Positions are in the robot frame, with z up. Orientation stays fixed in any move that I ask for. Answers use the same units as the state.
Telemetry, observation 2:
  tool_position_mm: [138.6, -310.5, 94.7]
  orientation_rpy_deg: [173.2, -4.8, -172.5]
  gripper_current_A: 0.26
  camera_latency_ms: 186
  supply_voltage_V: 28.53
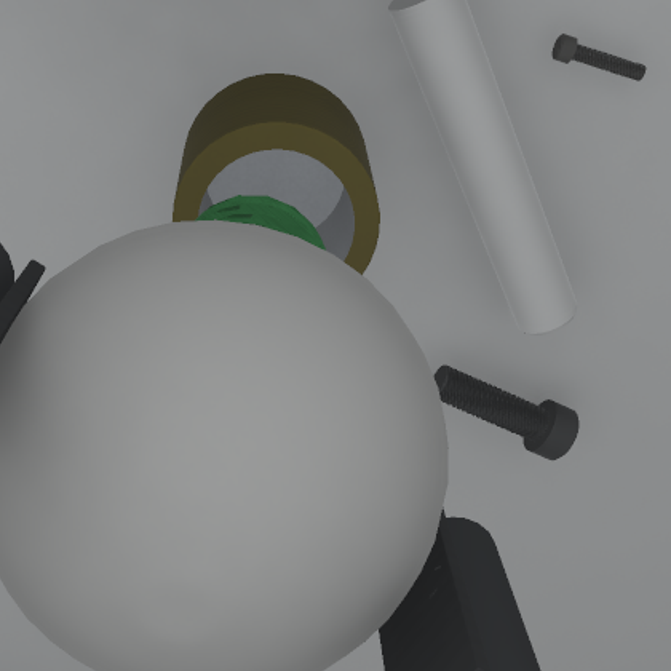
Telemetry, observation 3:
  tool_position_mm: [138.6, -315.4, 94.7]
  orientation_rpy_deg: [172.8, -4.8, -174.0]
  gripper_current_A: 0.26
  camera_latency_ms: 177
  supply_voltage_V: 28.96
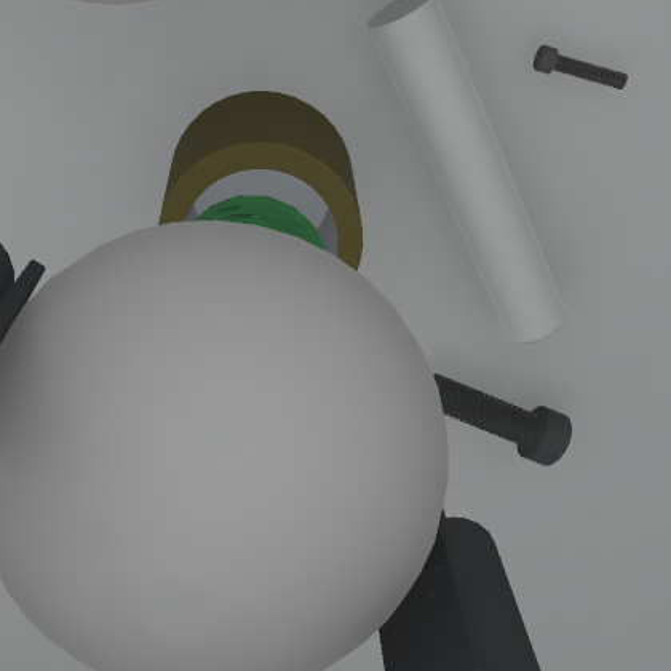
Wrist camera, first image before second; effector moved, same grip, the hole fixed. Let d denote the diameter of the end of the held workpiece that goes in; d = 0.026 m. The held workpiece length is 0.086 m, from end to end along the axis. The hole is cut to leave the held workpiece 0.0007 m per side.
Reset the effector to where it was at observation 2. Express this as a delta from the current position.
[0.0, 4.9, 0.0]
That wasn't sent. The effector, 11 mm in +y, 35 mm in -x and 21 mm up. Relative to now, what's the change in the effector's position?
[-35.0, 11.0, 21.0]
